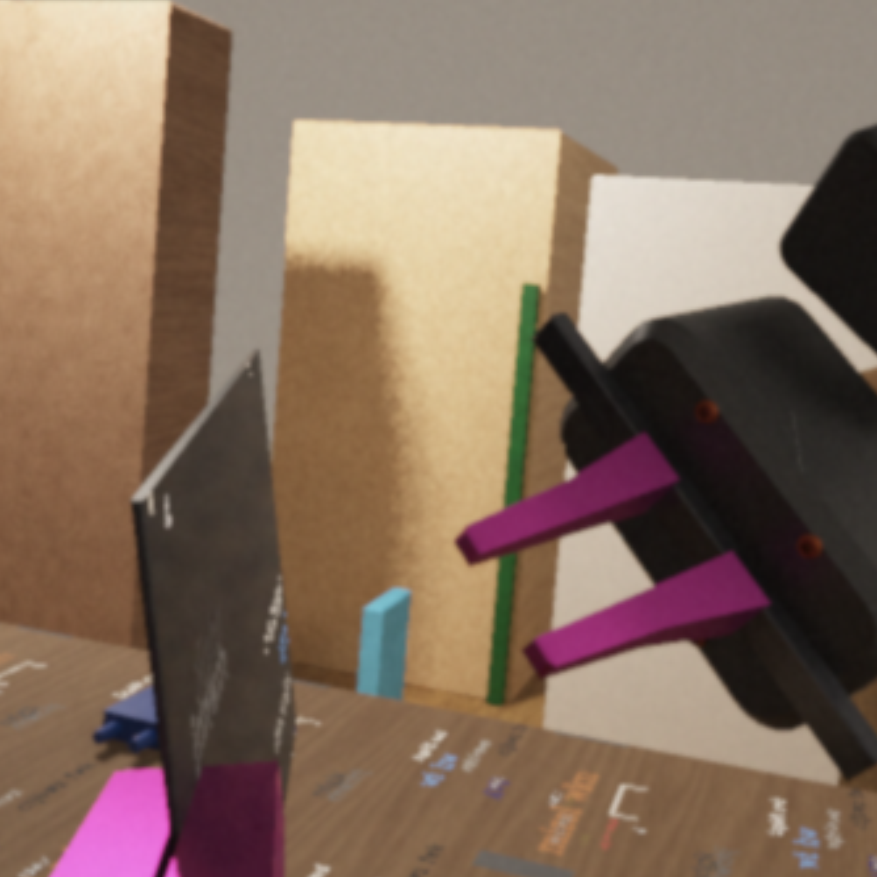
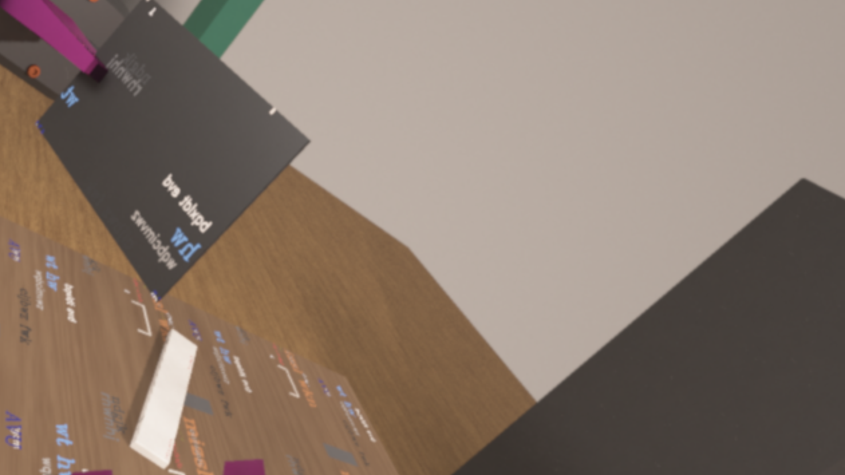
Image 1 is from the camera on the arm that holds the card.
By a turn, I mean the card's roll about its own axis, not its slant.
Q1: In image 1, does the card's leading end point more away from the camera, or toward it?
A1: Away
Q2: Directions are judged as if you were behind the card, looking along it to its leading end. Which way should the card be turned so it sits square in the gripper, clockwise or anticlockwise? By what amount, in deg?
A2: 0°
